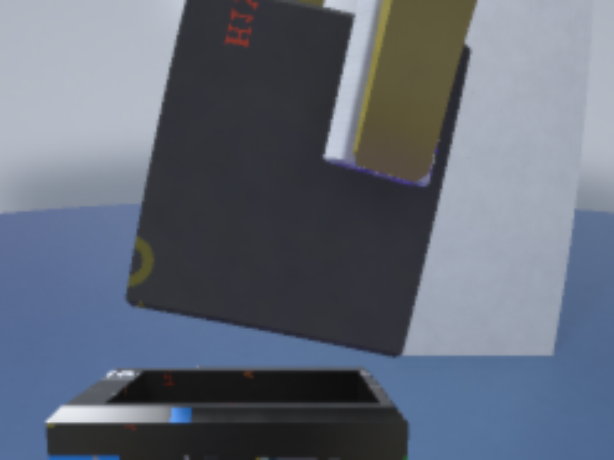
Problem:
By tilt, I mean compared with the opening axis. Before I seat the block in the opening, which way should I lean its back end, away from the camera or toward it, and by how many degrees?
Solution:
Away from the camera, by 4 degrees.
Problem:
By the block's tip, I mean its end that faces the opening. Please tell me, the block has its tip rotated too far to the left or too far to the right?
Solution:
Too far to the left.
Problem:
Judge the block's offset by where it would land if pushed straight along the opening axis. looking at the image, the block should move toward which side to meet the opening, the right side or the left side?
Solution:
the left side
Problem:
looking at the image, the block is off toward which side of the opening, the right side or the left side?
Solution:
the right side
